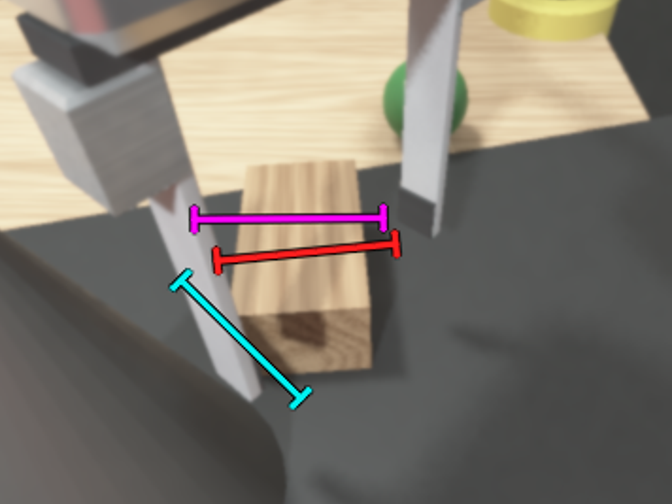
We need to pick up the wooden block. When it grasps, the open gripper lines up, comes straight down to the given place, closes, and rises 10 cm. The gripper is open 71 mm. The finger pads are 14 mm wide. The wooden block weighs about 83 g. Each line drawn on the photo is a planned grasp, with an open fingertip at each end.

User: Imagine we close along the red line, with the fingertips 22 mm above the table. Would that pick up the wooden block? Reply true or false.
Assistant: true
